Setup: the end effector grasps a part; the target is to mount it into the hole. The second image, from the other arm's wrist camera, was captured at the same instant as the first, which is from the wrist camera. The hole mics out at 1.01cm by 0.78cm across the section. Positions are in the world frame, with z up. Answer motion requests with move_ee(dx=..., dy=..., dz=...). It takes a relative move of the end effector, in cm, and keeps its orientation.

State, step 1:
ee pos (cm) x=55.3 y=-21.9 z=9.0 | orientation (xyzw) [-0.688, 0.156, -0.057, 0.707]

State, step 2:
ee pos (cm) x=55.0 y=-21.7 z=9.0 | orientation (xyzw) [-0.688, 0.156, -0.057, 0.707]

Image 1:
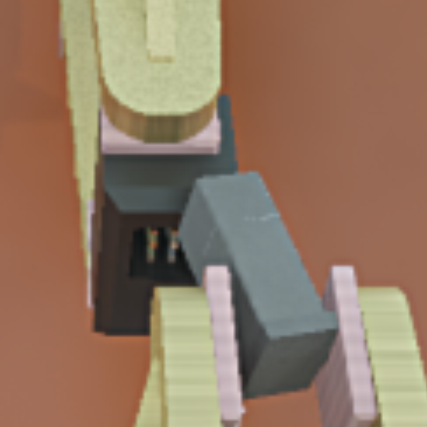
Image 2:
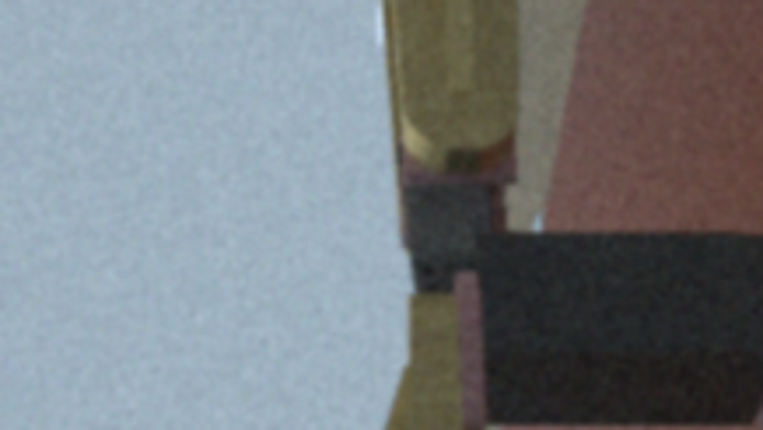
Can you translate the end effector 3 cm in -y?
move_ee(dx=0.0, dy=-3.0, dz=0.0)
